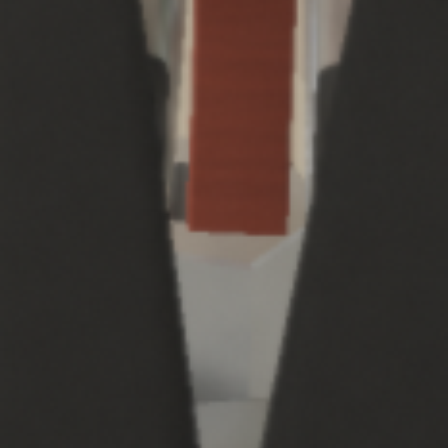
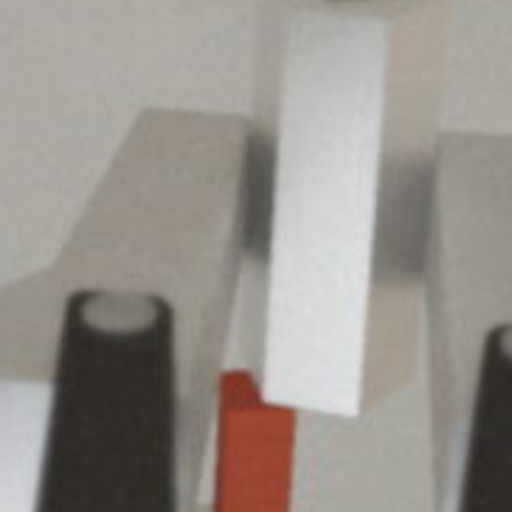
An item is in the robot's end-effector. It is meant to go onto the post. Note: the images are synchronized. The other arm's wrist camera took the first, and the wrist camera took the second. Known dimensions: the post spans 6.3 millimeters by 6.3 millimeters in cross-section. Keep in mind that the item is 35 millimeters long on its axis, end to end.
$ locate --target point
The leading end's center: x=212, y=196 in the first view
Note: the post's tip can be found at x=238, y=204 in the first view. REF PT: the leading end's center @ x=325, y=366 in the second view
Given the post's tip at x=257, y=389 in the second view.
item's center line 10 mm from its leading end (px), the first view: x=208, y=327
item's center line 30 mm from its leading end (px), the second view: x=349, y=46
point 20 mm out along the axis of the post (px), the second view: x=269, y=185
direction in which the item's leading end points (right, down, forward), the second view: [-0.06, 0.95, 0.31]
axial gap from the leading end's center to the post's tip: 3 mm
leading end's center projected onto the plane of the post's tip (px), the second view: x=323, y=398
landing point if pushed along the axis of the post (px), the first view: x=213, y=152

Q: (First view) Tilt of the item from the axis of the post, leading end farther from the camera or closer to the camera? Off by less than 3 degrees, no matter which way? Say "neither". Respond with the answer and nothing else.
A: neither

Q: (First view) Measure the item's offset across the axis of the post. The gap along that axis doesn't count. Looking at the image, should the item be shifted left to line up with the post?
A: No

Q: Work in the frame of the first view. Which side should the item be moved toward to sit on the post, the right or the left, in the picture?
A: right

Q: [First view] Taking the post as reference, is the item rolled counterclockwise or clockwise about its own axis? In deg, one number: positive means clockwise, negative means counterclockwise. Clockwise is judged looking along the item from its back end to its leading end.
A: -9

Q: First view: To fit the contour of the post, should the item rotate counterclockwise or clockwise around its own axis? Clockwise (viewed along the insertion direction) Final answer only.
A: clockwise

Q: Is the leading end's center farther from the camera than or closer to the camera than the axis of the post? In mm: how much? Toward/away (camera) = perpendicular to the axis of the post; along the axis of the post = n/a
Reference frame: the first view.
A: farther, 6 mm
